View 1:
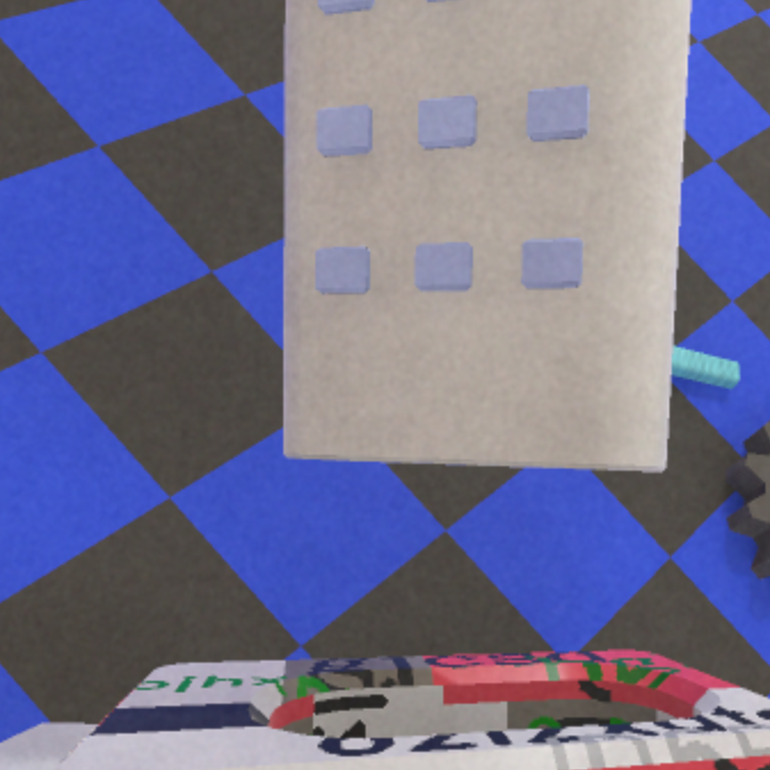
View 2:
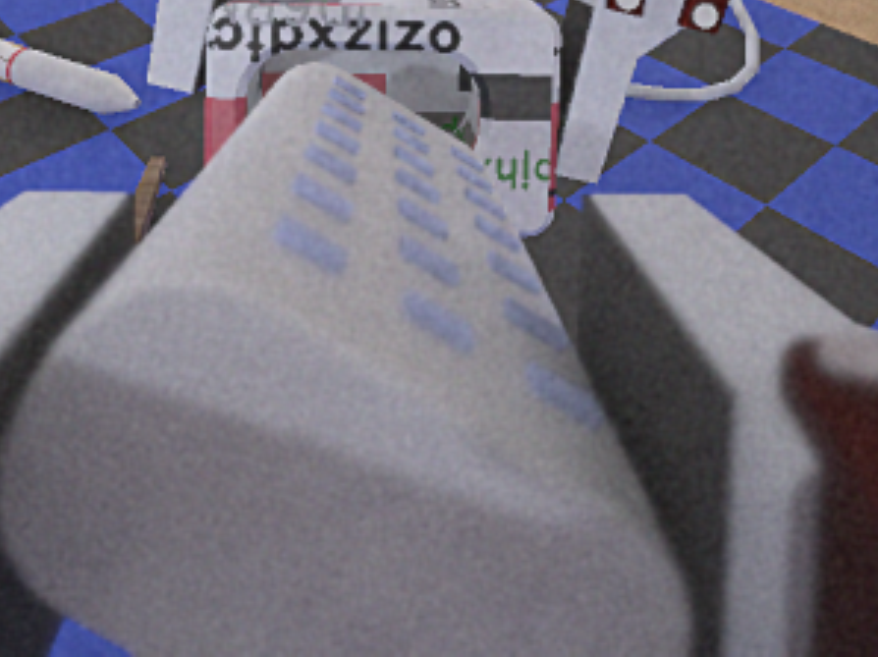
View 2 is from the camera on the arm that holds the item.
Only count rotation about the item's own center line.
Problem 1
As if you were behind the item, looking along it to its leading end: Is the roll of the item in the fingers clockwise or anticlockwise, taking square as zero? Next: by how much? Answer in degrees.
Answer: 30° clockwise

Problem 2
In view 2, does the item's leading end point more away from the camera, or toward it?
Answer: Away

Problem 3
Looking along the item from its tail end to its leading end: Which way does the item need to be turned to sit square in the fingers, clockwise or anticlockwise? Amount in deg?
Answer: 30° anticlockwise

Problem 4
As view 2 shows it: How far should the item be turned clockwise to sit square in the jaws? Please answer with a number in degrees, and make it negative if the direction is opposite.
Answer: -30

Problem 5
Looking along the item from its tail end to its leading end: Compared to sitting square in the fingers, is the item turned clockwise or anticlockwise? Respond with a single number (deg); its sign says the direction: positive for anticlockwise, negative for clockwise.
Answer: -30
